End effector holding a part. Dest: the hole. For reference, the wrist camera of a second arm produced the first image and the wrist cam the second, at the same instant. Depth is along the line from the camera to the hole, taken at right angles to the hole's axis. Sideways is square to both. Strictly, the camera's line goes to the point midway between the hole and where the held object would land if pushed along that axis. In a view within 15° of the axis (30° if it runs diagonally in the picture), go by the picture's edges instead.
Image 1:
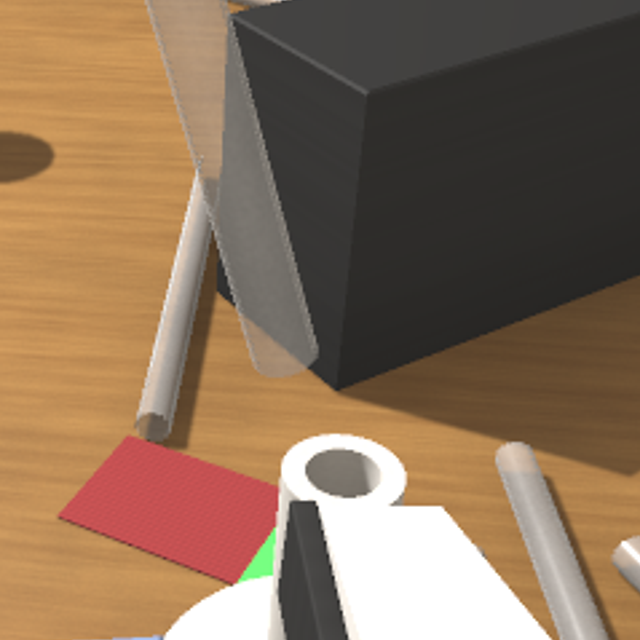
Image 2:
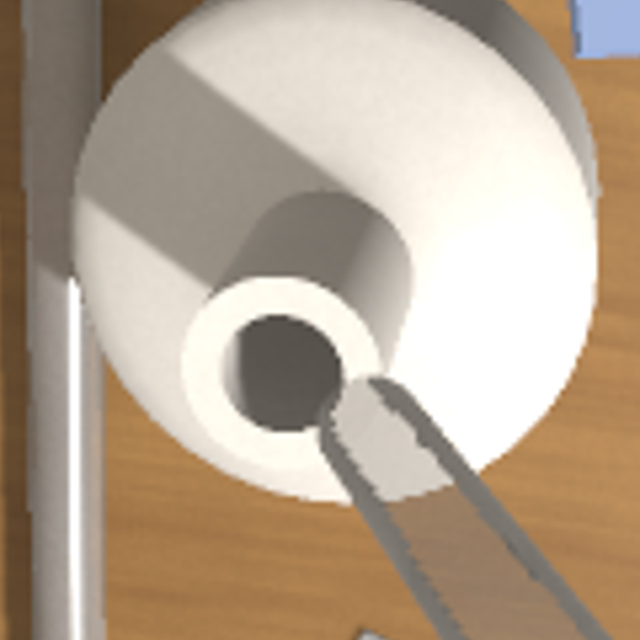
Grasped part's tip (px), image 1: (285, 356)
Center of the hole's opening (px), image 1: (343, 472)
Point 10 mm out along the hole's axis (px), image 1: (351, 404)
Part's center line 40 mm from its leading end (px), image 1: (191, 20)
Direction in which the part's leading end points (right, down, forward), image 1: [0.31, 0.77, 0.56]
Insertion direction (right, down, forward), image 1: [0.04, 0.81, 0.58]
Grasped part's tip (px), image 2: (370, 428)
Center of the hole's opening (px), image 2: (282, 374)
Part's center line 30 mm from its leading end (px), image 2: (475, 573)
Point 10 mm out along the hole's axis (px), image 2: (264, 413)
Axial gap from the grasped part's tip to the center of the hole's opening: 0.017 m
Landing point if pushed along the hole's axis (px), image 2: (392, 359)
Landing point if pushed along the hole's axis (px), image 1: (275, 479)
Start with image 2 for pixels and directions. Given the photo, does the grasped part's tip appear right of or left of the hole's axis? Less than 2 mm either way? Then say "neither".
Right
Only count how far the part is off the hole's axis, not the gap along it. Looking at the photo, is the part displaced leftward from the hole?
No
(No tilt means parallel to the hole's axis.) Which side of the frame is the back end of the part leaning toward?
Right
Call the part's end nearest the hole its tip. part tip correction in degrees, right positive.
14.3
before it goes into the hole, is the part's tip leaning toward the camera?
no
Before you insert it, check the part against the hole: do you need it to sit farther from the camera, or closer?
Farther
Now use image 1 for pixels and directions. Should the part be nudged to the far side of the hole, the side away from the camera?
Yes
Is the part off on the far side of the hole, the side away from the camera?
No
